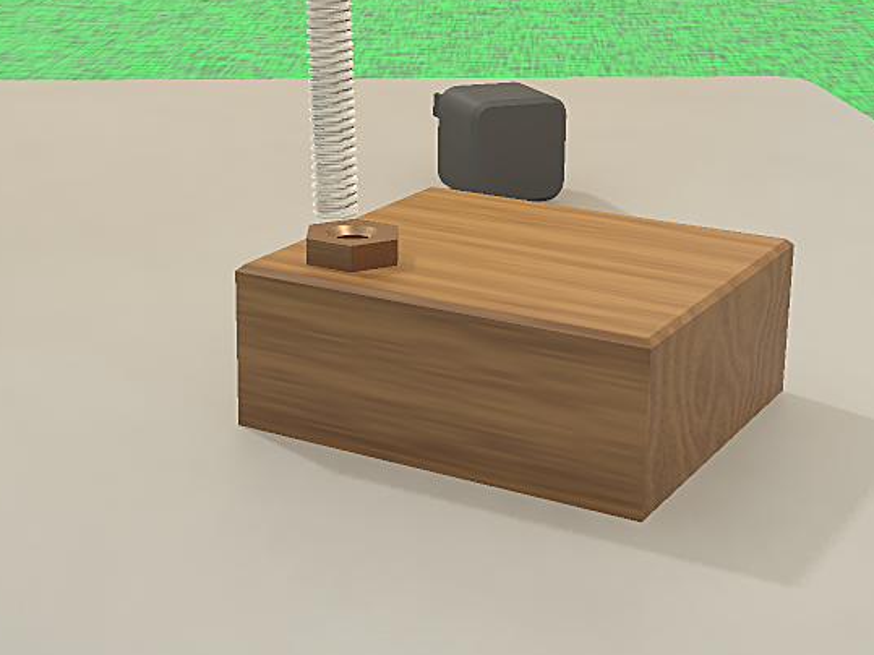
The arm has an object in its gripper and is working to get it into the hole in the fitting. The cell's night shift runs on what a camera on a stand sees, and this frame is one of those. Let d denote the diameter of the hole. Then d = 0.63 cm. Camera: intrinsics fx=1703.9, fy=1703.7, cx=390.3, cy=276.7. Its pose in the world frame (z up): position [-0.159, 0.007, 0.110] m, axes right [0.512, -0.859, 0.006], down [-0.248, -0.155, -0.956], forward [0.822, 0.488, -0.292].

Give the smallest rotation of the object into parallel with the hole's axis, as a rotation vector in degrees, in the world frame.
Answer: [1, 2, 0]
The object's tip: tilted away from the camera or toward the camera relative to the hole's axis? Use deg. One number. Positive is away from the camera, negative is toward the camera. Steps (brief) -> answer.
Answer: If it were straight, the object would be seen about 75° from end-on
It's seen about 74° from end-on
Its top leans 75 - 74 = 1° toward the camera, so its tip points away from the camera
=> +1
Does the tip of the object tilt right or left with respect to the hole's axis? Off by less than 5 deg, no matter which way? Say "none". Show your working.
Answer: Tip at x=336, y=213
20 mm back along its center line: x=330, y=58
If it were straight, that would be at x=335, y=57
The difference has a component of 4.8 px left
At about 8.05 px/mm, that's 4.8 / 8.05 = 0.6 mm
Its top leans asin(0.6 / 20) = 2° that way, so its tip points right
=> none
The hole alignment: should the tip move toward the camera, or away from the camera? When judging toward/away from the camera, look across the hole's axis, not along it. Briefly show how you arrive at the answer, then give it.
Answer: Tip at x=336, y=213, hole at x=352, y=231
Gap along the axis ≈ 21.1 mm
Pushed straight in, it lands at x=336, y=368
Its miss has a component of 134.5 px toward the camera
Scale that way ≈ 1.99 px/mm
Offset = 134.5 / 1.99 = 67.6 mm
=> Away
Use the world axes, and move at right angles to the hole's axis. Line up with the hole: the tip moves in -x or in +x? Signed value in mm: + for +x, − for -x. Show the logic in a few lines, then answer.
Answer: Move right ≈ 2.4 mm, along [0.53, -0.85, 0.00]
Move away from the camera ≈ 67.5 mm, along [0.85, 0.53, 0.00]
x: 2.4 × 0.53 + 67.5 × 0.85 = 58.6 mm
=> +58.6
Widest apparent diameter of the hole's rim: 37 px
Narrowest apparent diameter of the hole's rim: 10 px
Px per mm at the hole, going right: 5.9
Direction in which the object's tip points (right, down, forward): [0.02, 0.95, 0.31]
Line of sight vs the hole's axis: 75 deg
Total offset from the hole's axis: 67.5 mm
